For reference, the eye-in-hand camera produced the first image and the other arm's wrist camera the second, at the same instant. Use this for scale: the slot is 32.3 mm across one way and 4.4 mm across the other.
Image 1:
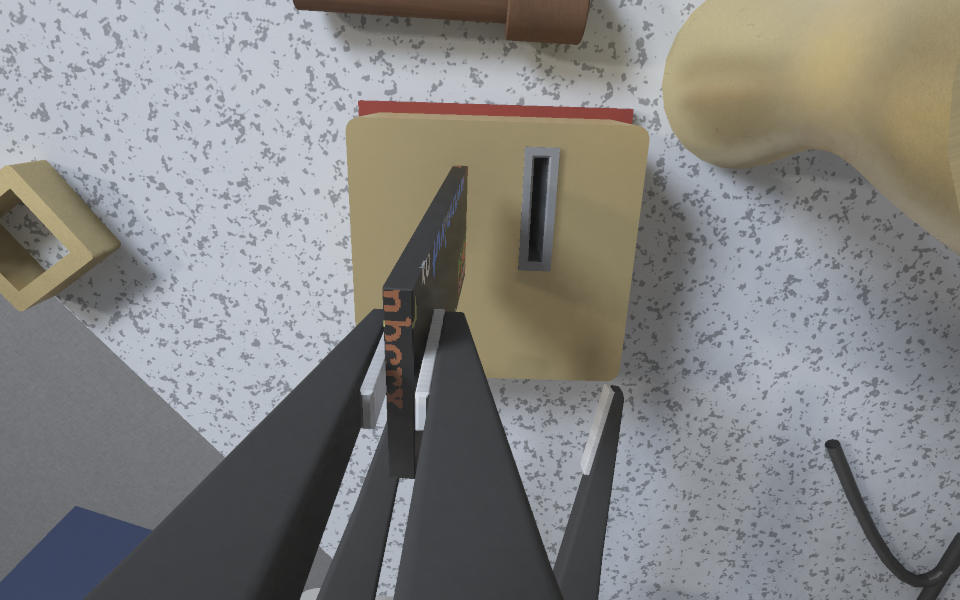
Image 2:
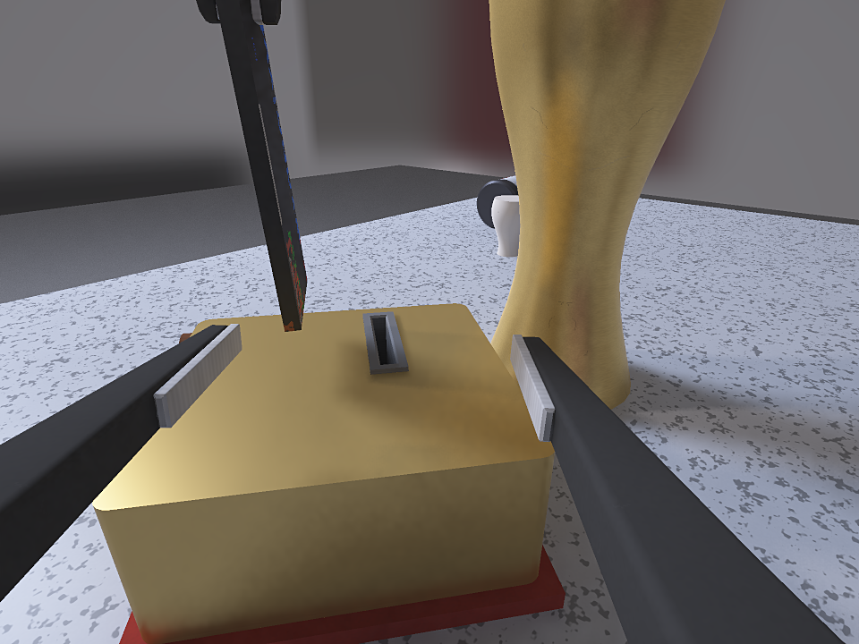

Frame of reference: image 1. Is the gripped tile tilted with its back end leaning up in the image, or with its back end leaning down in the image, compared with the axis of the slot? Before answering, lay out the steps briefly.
Leading end at (459, 221)
50 mm back along its center line: (435, 289)
If it were straight, that would be at (449, 275)
The difference has a component of 13.9 px down in the image
At about 4.65 px/mm, that's 13.9 / 4.65 = 3.0 mm
Its back end leans asin(3.0 / 50) = 3° that way, so its leading end points up in the image
Answer: down
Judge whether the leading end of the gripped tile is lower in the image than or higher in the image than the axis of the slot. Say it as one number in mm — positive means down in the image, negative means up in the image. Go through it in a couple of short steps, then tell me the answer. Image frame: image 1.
Leading end at (459, 221), slot at (538, 211)
Gap along the axis ≈ 12.9 mm
Pushed straight in, it lands at (461, 212)
Its miss has a component of 1.2 px down in the image
Scale that way ≈ 3.23 px/mm
Offset = 1.2 / 3.23 = 0.4 mm
Answer: 0.4
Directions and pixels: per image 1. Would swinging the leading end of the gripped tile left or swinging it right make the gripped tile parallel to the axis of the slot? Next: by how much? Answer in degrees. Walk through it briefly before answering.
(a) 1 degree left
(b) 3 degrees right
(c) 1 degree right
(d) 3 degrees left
Leading end at (459, 221)
50 mm back along its center line: (435, 289)
If it were straight, that would be at (449, 275)
The difference has a component of 14.2 px left
At about 4.9 px/mm, that's 14.2 / 4.9 = 2.9 mm
Its back end leans asin(2.9 / 50) = 3° that way, so its leading end points right
Answer: d
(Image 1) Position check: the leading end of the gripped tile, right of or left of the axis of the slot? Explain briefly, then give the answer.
Leading end at (459, 221), slot at (538, 211)
Gap along the axis ≈ 12.9 mm
Pushed straight in, it lands at (461, 212)
Its miss has a component of 77.4 px left
Scale that way ≈ 3.26 px/mm
Offset = 77.4 / 3.26 = 23.7 mm
Answer: left
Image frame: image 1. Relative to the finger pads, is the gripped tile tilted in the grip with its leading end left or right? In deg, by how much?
right, 3 degrees
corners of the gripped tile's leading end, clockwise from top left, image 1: (453, 165), (468, 165), (465, 274), (451, 273)
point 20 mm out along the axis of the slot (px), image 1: (545, 226)
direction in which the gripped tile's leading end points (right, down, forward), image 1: [0.06, -0.40, 0.91]
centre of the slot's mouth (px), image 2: (383, 337)
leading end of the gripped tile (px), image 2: (297, 304)
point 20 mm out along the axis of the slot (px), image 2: (380, 274)
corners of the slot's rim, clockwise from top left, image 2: (372, 316), (385, 315), (396, 362), (380, 363)
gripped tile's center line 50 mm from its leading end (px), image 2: (261, 111)
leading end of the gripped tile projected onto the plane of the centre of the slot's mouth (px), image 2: (302, 344)
